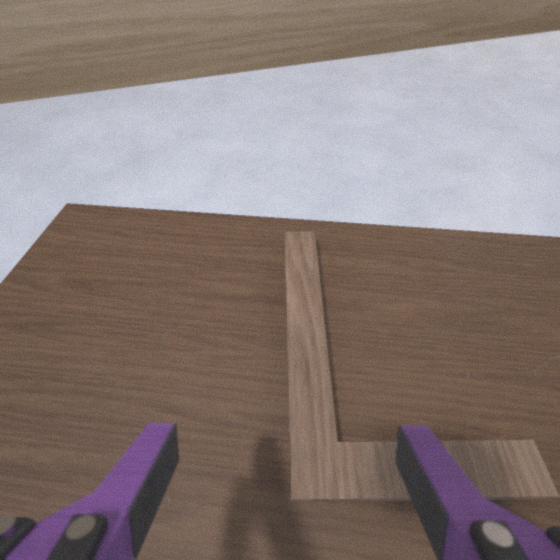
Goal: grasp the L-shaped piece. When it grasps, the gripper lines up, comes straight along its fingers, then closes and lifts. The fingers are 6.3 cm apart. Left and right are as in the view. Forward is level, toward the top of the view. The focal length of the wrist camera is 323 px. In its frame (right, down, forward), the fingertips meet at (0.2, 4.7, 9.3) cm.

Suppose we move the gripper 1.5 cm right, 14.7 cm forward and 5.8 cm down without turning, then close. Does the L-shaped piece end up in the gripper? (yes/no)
no
